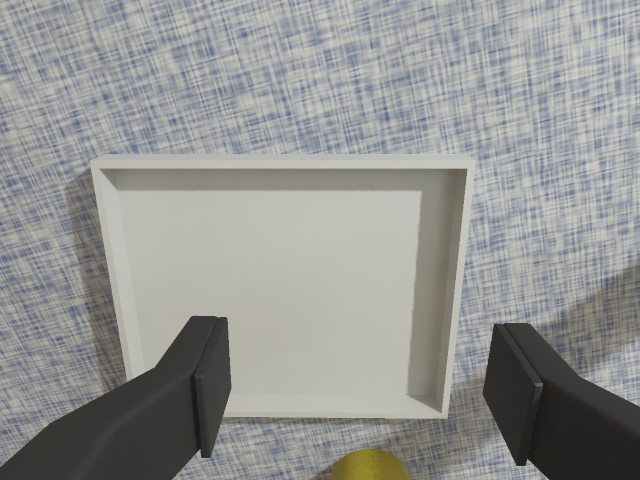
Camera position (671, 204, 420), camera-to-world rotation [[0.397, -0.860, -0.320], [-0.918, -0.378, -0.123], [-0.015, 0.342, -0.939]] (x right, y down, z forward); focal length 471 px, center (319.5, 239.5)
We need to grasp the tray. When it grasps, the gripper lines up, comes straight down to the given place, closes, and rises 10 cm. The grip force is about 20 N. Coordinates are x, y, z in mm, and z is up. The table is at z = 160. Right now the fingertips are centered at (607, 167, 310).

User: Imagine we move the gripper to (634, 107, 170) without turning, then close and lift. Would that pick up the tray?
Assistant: Yes.

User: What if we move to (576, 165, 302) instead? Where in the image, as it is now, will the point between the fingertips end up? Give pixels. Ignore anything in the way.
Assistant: (320, 421)

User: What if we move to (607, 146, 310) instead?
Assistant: (424, 381)
